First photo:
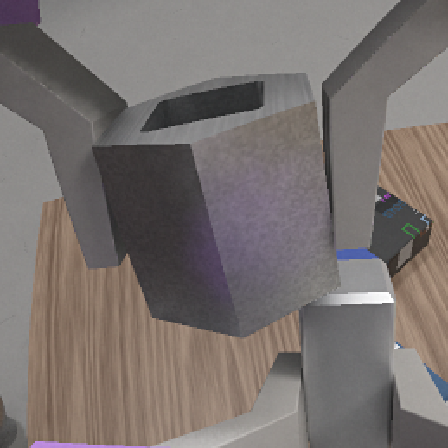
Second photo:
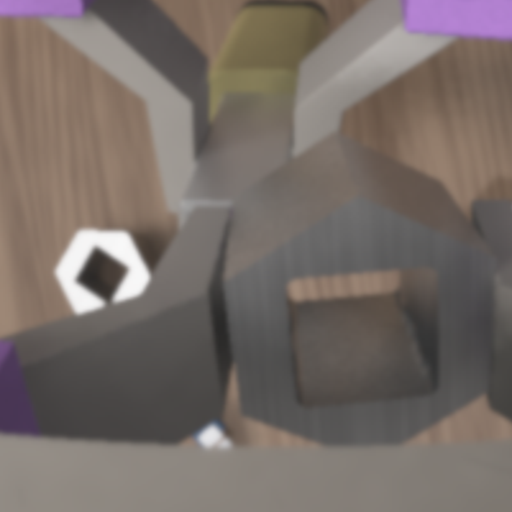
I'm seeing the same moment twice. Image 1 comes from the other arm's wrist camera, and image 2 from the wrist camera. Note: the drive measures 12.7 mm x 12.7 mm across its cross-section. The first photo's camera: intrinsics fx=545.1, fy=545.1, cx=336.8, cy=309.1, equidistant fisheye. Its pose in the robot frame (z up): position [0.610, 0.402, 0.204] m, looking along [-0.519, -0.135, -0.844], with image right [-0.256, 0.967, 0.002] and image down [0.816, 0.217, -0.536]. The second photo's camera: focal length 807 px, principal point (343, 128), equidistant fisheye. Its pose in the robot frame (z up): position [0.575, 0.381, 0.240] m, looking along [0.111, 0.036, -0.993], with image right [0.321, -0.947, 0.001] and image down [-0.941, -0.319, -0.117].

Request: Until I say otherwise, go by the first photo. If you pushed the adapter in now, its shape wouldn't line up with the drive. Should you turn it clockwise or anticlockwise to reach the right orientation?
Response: Turn it clockwise.
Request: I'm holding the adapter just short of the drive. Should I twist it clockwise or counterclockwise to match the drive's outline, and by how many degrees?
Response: Clockwise, 4 degrees.
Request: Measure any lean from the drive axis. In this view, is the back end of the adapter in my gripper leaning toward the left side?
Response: Yes
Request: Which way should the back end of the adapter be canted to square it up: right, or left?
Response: It should be canted right.
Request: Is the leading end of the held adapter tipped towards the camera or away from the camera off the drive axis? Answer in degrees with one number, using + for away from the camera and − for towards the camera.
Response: 8
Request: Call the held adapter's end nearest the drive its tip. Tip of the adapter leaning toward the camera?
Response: No
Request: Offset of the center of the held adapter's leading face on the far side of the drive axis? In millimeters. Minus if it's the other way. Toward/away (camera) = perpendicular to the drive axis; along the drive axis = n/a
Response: -2.0
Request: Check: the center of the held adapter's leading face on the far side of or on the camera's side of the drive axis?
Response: camera's side
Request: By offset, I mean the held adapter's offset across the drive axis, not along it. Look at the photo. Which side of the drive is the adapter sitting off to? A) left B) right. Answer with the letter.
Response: A
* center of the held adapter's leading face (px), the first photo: (245, 273)
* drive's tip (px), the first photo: (344, 275)
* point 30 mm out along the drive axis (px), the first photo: (338, 48)
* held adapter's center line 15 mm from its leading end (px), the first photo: (220, 168)
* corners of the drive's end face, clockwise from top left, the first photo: (305, 261), (379, 258), (388, 292), (304, 295)
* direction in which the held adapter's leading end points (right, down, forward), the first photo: [0.11, 0.78, 0.61]
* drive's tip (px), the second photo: (231, 252)
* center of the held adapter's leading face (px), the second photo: (341, 245)
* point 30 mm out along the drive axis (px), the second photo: (191, 424)
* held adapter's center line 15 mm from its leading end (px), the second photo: (355, 301)
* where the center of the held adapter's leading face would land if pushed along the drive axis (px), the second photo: (341, 235)
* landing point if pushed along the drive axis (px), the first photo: (247, 289)
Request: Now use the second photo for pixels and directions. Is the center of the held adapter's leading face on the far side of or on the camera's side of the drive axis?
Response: camera's side
